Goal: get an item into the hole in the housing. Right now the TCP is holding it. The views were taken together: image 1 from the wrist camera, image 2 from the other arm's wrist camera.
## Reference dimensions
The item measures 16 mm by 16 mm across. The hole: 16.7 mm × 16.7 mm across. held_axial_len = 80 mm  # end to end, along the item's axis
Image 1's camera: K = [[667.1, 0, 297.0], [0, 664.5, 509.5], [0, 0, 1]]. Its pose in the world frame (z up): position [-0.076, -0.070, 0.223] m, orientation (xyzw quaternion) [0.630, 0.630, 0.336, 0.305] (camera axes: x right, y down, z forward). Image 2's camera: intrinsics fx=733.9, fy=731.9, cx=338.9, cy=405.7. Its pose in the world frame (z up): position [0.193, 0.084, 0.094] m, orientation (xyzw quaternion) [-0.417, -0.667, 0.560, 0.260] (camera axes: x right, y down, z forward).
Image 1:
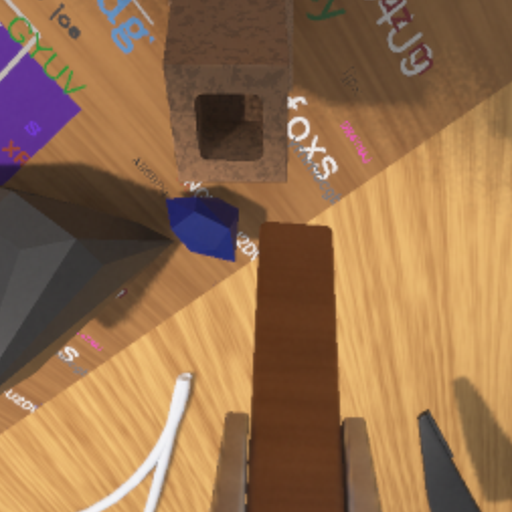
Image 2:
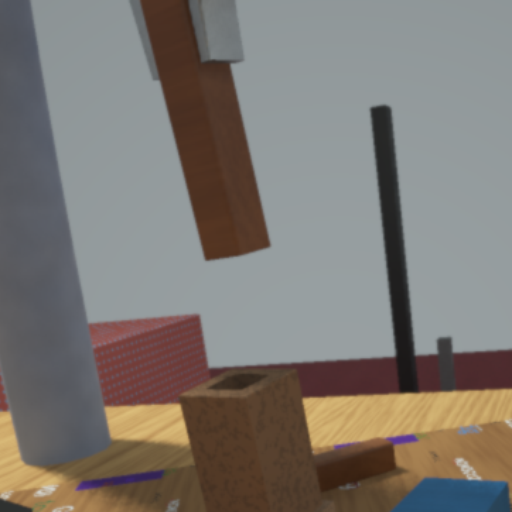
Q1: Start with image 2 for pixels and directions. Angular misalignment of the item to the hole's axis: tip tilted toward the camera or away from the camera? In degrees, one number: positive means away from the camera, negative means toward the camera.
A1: -1.4
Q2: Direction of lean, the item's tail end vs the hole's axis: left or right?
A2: left
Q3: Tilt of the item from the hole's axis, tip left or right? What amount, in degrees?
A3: right, 1.6°
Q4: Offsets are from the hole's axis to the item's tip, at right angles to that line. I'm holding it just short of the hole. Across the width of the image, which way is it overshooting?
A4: To the right.
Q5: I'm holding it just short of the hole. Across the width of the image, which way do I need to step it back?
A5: To the left.
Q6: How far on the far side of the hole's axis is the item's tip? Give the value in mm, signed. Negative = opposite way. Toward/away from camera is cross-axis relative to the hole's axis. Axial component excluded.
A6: -12
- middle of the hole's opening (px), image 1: (229, 128)
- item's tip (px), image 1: (294, 254)
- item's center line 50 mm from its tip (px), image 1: (293, 431)
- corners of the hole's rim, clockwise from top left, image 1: (192, 93), (262, 94), (263, 160), (199, 160)
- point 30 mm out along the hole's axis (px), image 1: (228, 202)
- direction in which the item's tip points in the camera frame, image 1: [0.00, -0.86, 0.51]
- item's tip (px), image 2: (238, 253)
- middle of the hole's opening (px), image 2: (238, 381)
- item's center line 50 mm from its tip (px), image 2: (197, 82)
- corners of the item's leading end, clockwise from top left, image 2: (202, 261), (236, 251), (273, 246), (240, 256)
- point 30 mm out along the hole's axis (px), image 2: (219, 295)
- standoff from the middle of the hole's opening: 43 mm
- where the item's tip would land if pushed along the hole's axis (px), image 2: (265, 385)
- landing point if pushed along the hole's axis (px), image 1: (288, 143)
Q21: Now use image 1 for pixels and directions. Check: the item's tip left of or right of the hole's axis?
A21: right
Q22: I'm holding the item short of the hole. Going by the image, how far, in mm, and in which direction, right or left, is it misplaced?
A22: 15 mm, right
